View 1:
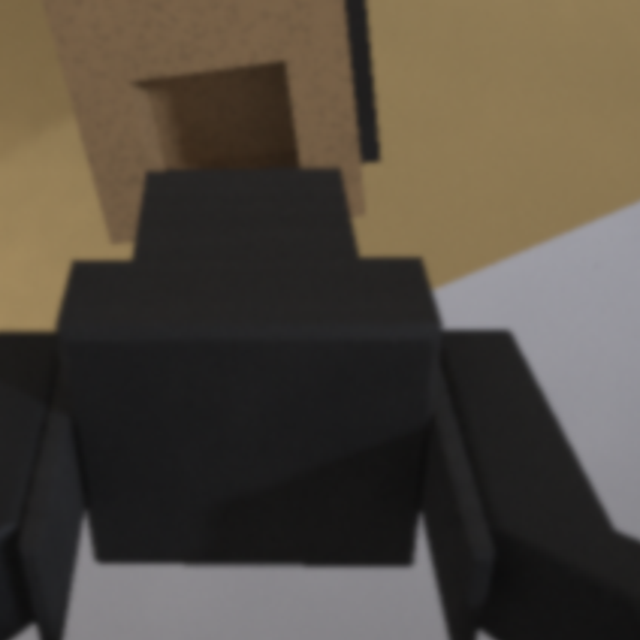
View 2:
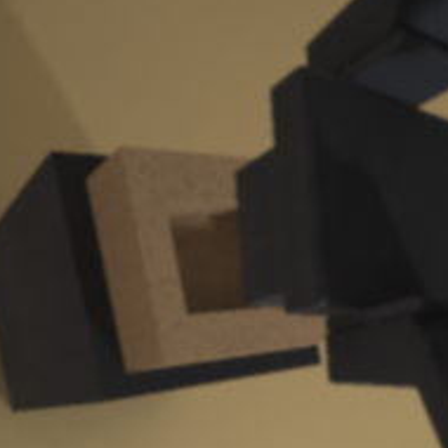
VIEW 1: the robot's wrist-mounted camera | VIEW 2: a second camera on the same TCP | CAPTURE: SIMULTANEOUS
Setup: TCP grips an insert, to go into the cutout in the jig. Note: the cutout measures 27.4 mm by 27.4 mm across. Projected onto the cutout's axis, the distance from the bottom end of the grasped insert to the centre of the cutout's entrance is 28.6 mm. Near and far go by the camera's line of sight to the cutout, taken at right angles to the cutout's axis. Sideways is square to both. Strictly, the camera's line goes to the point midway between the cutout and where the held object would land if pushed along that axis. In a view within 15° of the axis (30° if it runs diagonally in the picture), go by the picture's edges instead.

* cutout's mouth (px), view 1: [219, 137]
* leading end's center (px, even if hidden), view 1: [244, 239]
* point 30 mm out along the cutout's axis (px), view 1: [216, 250]
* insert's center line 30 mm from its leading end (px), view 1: [248, 416]
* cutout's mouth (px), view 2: [229, 255]
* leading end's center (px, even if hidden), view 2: [293, 247]
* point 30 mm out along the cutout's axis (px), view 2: [293, 226]
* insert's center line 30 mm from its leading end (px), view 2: [382, 212]
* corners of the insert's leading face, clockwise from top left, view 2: [237, 180], [336, 200], [343, 306], [245, 300]
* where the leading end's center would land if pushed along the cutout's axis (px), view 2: [233, 272]
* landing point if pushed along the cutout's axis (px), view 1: [241, 134]
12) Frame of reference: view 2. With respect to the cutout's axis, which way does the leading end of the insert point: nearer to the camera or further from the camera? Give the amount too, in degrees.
0 degrees
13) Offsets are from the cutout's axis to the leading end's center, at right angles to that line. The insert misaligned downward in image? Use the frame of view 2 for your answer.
Yes
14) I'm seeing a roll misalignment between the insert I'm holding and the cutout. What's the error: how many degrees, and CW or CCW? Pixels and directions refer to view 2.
7° CW
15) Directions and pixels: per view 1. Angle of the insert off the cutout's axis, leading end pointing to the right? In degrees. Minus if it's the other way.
0
